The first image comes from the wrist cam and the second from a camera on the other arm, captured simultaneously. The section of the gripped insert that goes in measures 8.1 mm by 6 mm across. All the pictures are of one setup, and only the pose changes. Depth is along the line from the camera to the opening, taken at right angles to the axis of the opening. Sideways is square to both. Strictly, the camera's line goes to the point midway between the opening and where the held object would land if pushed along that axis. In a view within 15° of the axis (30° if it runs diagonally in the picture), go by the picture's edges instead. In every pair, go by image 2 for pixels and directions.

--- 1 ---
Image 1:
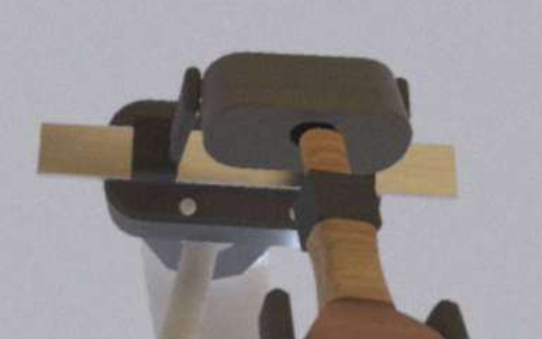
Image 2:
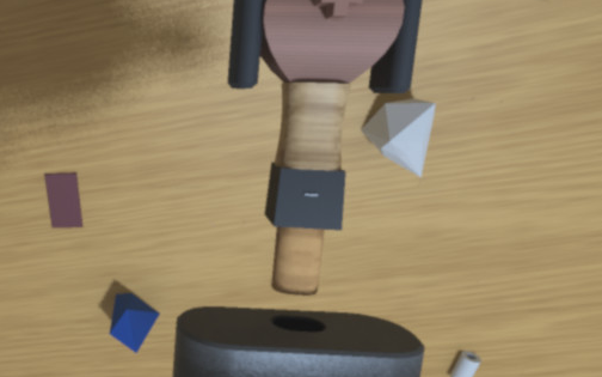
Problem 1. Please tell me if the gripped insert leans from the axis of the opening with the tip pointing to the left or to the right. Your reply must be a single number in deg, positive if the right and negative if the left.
0

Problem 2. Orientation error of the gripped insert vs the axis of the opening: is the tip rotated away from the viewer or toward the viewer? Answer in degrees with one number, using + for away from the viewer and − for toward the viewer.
0

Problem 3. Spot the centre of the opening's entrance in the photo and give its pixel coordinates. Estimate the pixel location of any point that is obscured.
[297, 323]

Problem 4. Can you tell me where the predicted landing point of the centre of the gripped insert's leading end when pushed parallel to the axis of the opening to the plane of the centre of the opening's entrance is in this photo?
[291, 315]

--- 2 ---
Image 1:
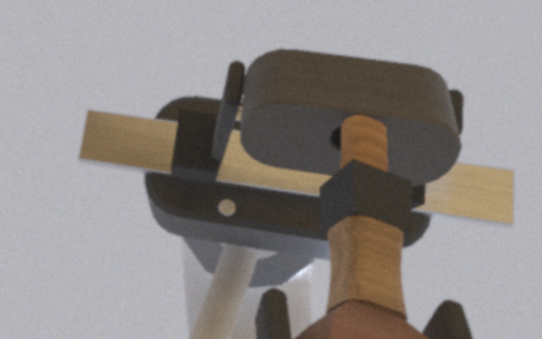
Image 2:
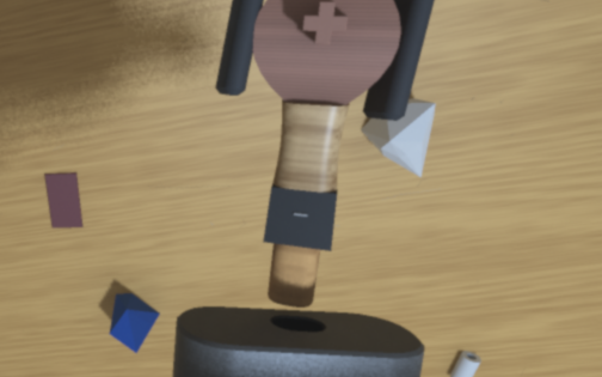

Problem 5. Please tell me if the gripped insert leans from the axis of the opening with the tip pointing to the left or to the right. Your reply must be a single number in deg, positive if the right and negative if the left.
-1

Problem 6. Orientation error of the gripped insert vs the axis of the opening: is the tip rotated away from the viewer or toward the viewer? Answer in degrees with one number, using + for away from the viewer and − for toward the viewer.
8

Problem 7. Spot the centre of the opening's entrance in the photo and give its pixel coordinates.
[297, 323]

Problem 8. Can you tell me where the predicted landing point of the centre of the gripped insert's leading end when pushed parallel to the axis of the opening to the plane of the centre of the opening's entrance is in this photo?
[288, 311]

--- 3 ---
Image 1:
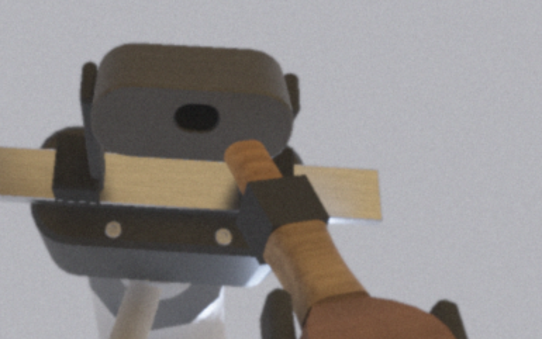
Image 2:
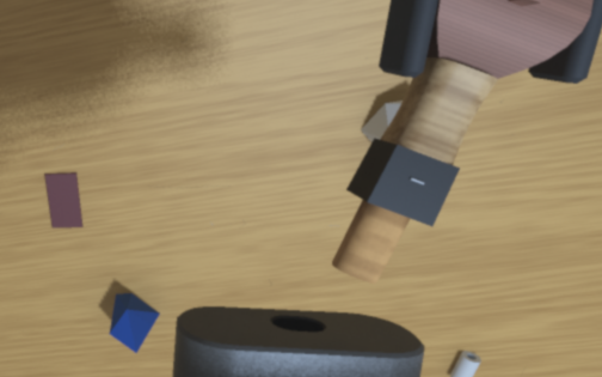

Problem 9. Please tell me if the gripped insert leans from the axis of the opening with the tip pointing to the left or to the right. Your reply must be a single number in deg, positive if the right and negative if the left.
-18

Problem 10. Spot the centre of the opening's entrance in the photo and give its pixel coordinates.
[297, 323]

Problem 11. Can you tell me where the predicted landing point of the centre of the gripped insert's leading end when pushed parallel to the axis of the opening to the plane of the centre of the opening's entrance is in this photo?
[346, 325]

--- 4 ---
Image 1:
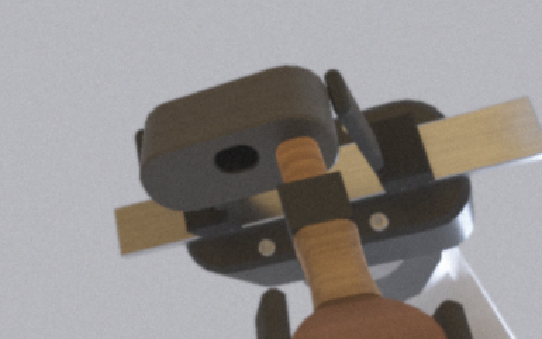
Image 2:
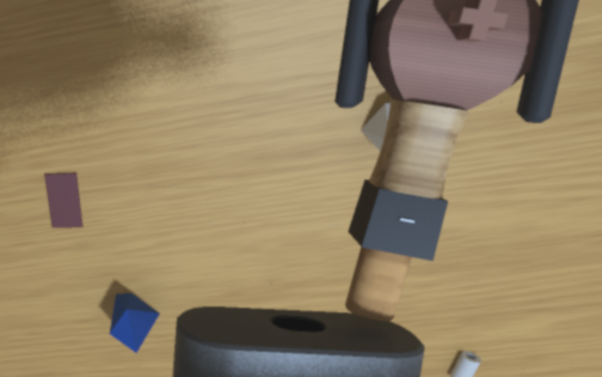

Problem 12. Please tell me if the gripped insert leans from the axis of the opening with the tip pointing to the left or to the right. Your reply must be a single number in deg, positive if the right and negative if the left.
-7

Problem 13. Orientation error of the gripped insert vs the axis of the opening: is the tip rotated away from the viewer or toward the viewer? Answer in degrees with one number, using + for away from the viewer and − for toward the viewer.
0

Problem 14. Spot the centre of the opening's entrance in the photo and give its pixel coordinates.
[297, 323]

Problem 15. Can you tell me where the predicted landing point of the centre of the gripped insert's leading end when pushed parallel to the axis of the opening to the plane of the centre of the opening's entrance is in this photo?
[366, 325]

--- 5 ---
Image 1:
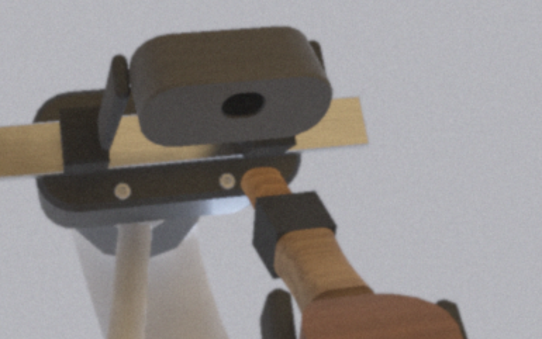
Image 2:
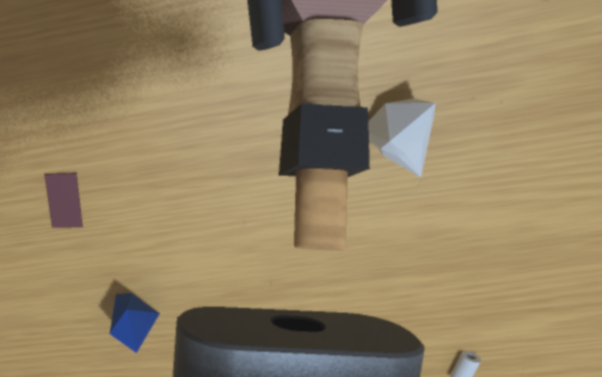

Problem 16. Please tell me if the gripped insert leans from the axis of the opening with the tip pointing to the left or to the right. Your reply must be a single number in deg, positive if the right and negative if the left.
5

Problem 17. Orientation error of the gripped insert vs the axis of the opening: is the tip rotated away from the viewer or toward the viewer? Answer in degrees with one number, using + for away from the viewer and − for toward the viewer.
-16

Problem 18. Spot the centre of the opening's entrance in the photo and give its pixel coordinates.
[297, 323]

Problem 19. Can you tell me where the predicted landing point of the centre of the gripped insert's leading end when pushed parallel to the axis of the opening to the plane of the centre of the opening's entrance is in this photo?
[309, 336]

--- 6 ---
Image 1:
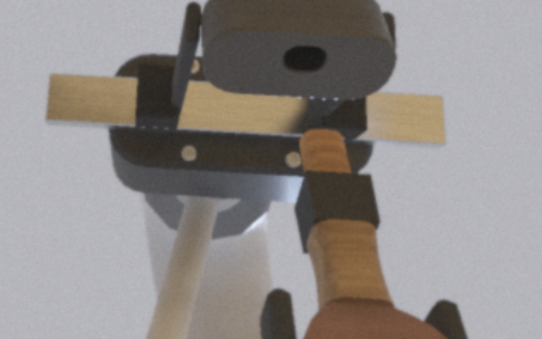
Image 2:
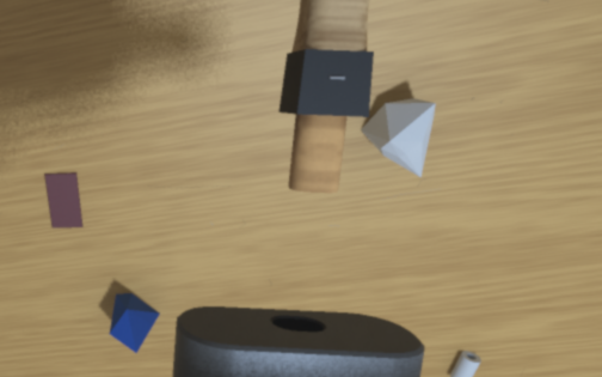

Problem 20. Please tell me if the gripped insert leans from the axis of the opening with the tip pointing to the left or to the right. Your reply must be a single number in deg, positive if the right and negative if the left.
0

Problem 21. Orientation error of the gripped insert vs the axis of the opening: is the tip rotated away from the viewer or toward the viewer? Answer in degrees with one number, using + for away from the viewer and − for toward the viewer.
0

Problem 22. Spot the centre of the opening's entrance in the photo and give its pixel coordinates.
[297, 323]

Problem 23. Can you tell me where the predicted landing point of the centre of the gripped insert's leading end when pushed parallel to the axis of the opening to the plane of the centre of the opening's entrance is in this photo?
[297, 323]
